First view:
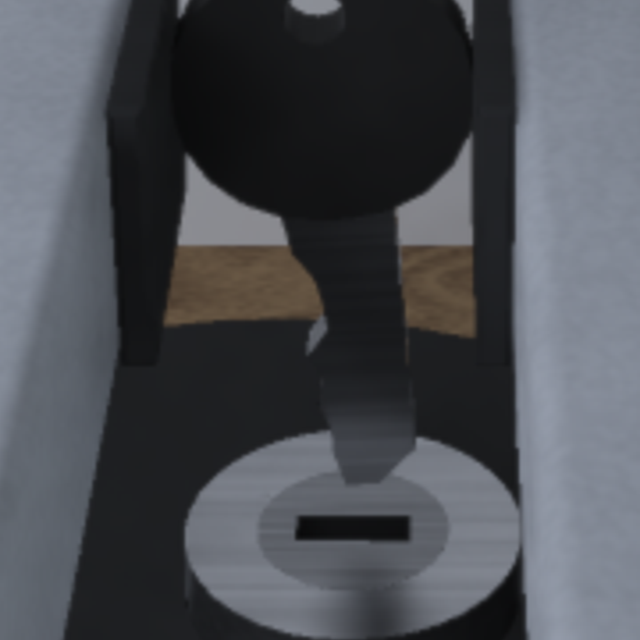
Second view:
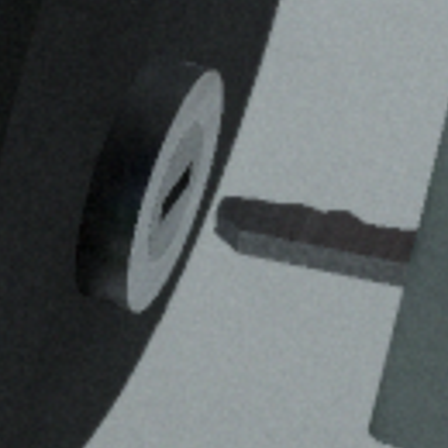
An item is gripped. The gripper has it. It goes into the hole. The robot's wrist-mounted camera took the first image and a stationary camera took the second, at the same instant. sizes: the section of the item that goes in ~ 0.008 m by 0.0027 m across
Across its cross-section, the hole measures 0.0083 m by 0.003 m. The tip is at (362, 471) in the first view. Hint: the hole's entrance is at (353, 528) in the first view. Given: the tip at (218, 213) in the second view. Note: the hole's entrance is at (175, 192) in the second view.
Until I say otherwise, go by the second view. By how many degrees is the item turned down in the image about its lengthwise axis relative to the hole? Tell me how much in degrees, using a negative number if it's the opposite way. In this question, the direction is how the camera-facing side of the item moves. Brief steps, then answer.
Across its tip, its midline runs from (217, 225) to (219, 202)
Matched to the hole, that would run from (217, 225) to (219, 201)
So it's rolled about 0°
Answer: 0
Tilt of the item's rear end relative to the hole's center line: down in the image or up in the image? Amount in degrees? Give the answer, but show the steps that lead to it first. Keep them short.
Tip at (218, 213)
10 mm back along its center line: (321, 234)
If it were straight, that would be at (318, 244)
The difference has a component of 10.5 px up in the image
At about 10.66 px/mm, that's 10.5 / 10.66 = 1.0 mm
Its rear end leans asin(1.0 / 10) = 6° that way, so its tip points down in the image
Answer: Up, 6°
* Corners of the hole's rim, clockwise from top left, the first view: (297, 515), (410, 516), (410, 542), (294, 541)
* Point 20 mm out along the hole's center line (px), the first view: (349, 294)
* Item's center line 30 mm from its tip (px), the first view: (327, 122)
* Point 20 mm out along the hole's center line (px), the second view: (375, 253)
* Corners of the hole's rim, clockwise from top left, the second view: (192, 158), (188, 184), (158, 226), (162, 200)
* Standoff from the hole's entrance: 4.7 mm
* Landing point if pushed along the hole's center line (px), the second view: (172, 199)
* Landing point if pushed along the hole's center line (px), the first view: (363, 525)
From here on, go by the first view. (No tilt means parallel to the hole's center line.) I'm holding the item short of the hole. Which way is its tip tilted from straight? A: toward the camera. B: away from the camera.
B
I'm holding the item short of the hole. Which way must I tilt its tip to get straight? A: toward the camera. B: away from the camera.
A
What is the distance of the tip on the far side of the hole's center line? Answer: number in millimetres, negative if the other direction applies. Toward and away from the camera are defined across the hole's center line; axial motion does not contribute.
+0.4
